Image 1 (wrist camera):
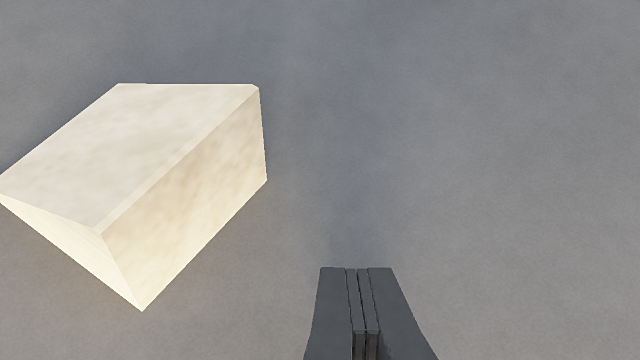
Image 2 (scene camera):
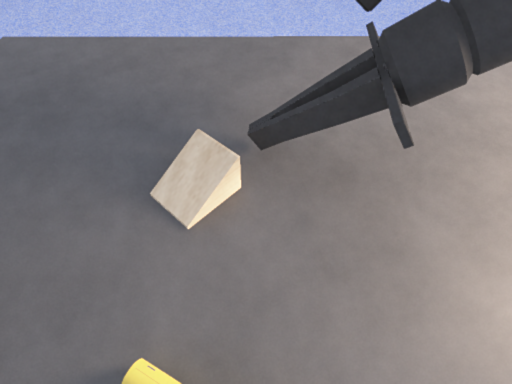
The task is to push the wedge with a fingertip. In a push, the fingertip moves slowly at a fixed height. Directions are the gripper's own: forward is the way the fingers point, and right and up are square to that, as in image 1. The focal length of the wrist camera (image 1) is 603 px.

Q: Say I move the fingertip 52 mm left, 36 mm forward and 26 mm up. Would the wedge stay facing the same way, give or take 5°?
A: No

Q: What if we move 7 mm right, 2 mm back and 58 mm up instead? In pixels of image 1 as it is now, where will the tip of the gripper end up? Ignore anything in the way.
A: (401, 35)
